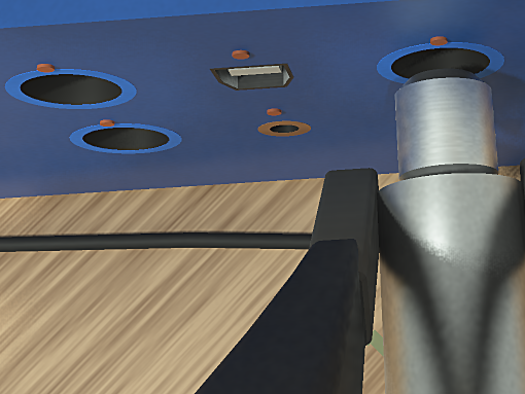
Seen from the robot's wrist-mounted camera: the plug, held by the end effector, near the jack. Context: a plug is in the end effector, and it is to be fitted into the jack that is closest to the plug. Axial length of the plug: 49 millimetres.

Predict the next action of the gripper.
It's lined up and straight, so push it straight in.
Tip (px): (442, 79)
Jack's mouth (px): (440, 64)
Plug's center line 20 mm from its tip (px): (453, 241)
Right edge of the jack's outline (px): (490, 61)
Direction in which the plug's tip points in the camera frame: [-0.05, -0.92, 0.39]
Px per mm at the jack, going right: 8.0
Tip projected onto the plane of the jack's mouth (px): (441, 64)
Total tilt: 0 deg
